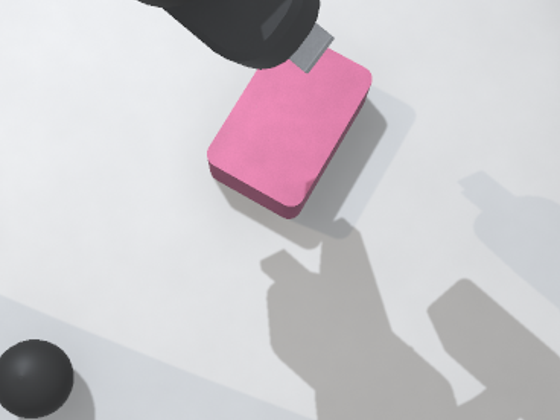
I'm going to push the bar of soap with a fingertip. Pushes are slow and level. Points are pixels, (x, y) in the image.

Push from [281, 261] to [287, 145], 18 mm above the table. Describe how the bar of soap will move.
It slides along with almost no turn.
